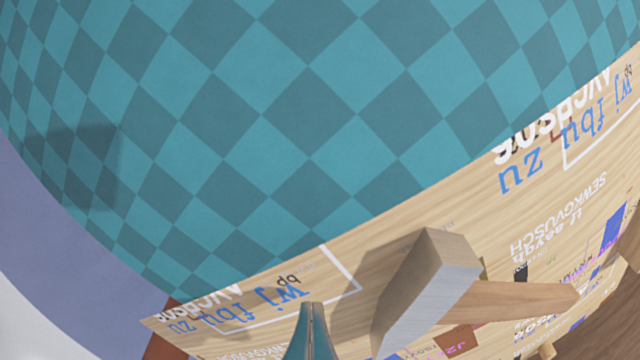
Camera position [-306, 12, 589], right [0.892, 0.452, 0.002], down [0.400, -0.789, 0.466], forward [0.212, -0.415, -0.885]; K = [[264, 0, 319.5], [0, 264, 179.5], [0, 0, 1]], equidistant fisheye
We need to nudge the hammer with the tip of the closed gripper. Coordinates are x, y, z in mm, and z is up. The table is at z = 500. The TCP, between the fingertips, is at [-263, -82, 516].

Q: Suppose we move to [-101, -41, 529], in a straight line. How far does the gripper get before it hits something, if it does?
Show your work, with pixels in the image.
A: Path of the gripper's tip: [311, 304] to [546, 316]
Height above the table: 16 mm to 29 mm
After 34 mm, a finger hits the hammer at [392, 326].
Answer: About 34 mm

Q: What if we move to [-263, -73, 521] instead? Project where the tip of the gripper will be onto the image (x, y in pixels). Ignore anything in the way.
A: [320, 302]

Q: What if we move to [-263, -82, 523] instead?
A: [311, 316]
